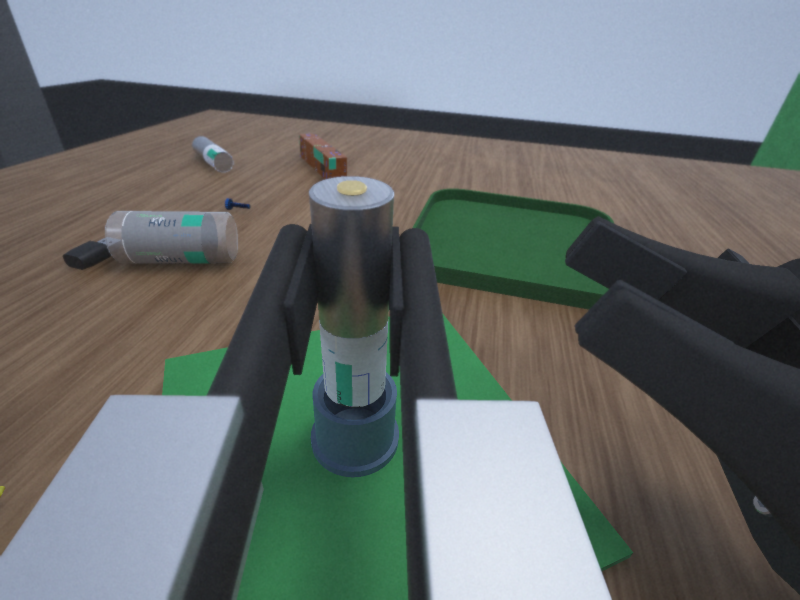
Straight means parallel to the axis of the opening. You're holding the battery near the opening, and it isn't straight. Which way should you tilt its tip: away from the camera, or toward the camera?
toward
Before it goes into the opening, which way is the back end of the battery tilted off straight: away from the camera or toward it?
The back end is tilted 2° toward the camera.
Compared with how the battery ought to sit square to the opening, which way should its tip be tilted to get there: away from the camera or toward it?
Toward it
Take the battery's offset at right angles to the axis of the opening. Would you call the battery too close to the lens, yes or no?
Yes
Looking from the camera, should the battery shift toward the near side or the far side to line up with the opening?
Far side
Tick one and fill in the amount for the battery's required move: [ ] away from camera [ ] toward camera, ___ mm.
Away from camera, 2.0 mm
